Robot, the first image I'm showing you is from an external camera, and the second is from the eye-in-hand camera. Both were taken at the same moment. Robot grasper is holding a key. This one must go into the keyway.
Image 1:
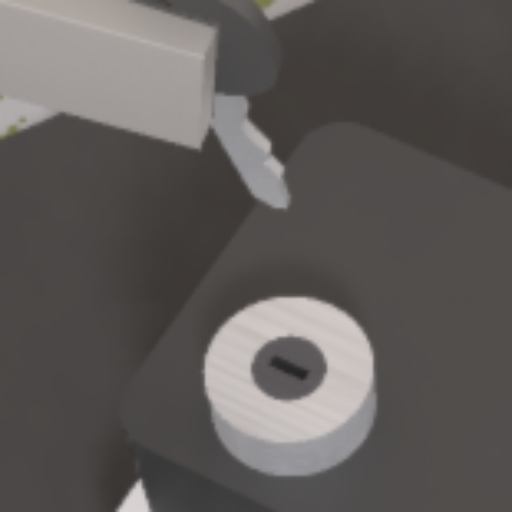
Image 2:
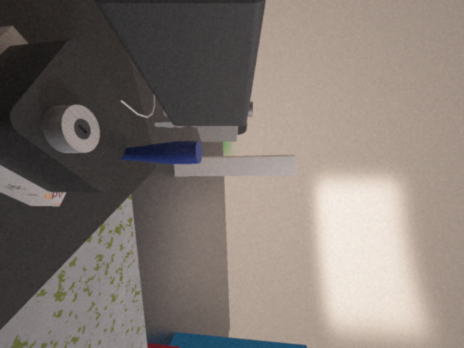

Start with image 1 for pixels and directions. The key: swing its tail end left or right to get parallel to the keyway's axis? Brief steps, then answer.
Tip at (282, 202)
30 mm back along its center line: (217, 90)
If it were straight, that would be at (264, 75)
The difference has a component of 48.8 px left
At about 7.42 px/mm, that's 48.8 / 7.42 = 6.6 mm
Its tail end leans asin(6.6 / 30) = 13° that way, so its tip points right
=> right
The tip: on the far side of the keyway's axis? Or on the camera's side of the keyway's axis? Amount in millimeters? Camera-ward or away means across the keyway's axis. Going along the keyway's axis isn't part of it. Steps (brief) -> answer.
Image 1: tip at (282, 202), keyway at (289, 368)
Image 2: tip at (155, 124), keyway at (82, 129)
Let g be the gap along the axis, d the offset away from image 1's camera, and s the offset to the right in image 1
s ≈ 2.6 mm
In image 1 it looks 24.7 mm out along the axis: 0.51 g + 0.86 d - 0.01 s = 24.7
In image 2 it looks 36.7 mm out along the axis: 0.75 g + 0.08 d + 0.66 s = 36.7
Solving: g = 46.5 mm, d = 1.2 mm
=> 1.2 mm to the far side
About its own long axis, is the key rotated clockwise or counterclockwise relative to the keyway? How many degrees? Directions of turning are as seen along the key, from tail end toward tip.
13° counterclockwise
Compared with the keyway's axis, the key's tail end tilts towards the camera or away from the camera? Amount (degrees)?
2° towards
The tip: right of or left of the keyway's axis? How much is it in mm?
2.6 mm right
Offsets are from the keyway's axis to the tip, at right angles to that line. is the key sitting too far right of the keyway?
yes
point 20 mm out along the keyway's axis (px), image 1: (279, 305)
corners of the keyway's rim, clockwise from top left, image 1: (274, 354), (310, 371), (303, 381), (267, 364)
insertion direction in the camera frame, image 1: [-0.04, 0.49, 0.87]
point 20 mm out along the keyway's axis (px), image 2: (112, 127)
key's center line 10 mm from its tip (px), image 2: (169, 123)
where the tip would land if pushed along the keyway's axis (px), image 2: (85, 127)
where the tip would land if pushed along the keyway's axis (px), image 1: (303, 359)
